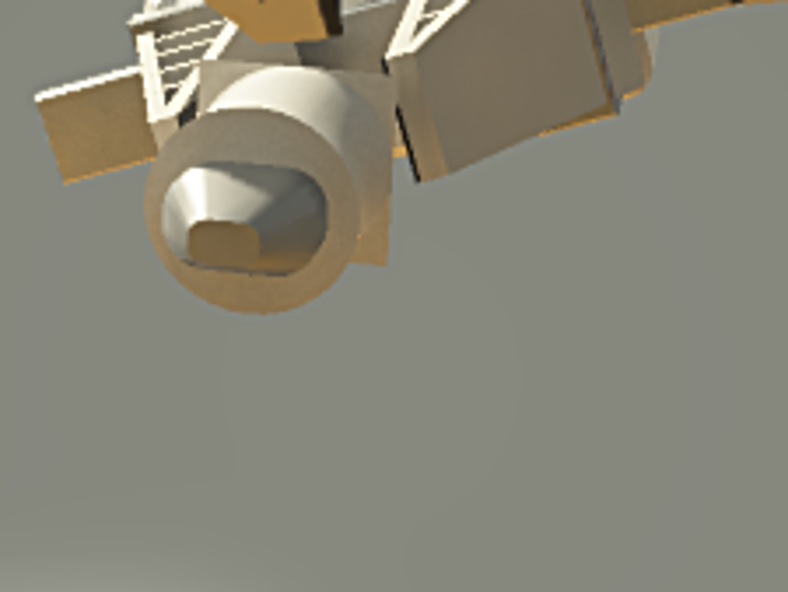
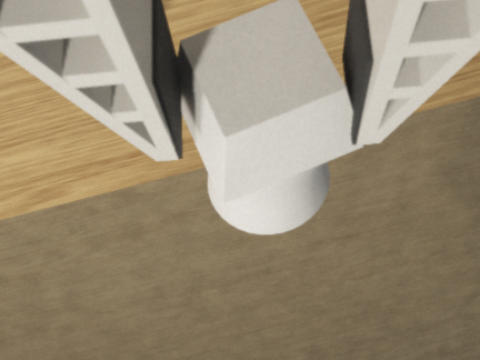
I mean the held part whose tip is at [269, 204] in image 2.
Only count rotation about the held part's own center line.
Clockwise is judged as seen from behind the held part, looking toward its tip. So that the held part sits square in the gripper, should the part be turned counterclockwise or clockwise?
Clockwise
